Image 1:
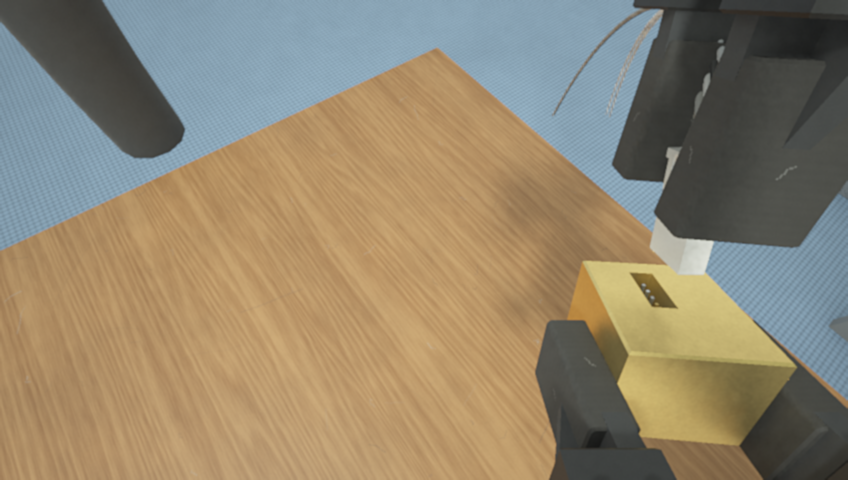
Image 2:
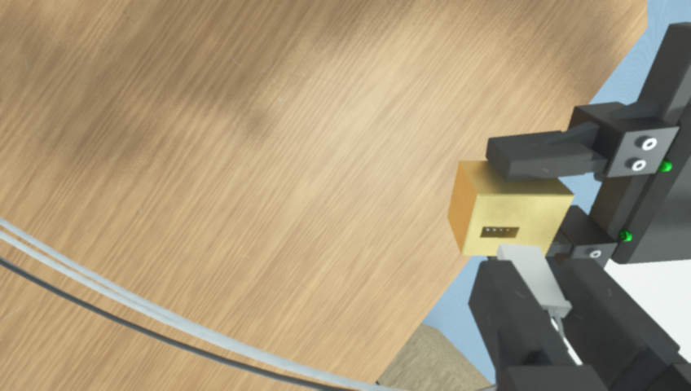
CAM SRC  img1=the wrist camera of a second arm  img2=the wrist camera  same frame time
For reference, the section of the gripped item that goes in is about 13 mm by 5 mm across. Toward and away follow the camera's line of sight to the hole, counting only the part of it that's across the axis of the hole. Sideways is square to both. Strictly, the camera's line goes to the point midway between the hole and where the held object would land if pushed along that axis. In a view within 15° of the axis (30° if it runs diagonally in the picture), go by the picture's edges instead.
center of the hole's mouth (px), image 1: (652, 289)
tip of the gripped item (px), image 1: (674, 261)
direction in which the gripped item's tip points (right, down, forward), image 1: [0.06, 0.91, 0.42]
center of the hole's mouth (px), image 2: (499, 232)
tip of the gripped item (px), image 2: (516, 248)
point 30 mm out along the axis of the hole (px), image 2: (536, 298)
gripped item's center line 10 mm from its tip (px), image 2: (525, 271)
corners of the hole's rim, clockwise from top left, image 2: (482, 226), (520, 226), (515, 238), (479, 237)
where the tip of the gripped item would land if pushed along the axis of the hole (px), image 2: (506, 230)
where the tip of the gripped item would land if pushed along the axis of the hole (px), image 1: (660, 295)
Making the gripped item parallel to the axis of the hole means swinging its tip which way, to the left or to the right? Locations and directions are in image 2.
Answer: left
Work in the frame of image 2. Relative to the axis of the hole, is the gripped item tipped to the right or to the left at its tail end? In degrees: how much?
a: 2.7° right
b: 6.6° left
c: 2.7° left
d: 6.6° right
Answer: b
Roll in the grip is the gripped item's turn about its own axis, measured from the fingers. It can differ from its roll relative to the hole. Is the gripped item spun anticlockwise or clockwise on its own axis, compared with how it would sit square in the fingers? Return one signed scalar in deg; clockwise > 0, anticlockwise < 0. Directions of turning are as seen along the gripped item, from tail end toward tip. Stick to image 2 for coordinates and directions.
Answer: -0.5
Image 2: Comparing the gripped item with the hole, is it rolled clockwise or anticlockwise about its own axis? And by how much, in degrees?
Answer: 0.0°
